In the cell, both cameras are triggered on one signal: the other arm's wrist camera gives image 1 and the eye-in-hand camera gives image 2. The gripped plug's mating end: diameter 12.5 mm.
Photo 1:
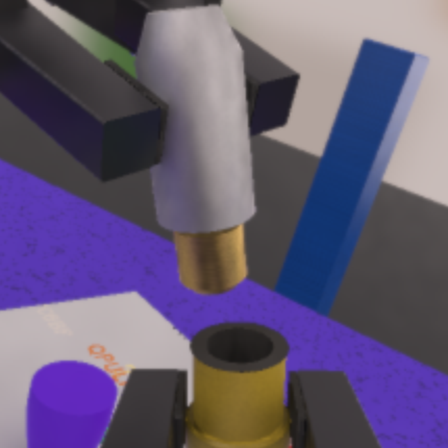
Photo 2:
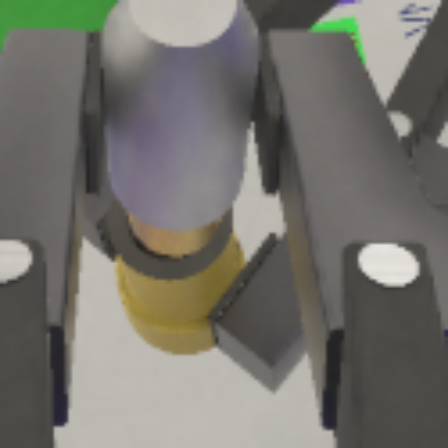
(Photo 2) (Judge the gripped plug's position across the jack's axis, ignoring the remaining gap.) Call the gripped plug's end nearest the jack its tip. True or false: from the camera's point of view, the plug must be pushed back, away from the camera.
True
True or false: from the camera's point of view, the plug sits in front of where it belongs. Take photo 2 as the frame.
True
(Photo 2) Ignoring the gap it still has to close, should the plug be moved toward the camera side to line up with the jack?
No
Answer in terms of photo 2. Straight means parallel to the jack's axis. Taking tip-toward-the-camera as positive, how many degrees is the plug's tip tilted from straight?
-3 degrees
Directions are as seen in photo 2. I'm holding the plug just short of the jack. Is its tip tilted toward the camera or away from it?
Away from the camera.
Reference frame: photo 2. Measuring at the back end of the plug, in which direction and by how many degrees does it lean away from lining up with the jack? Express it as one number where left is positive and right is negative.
-6°
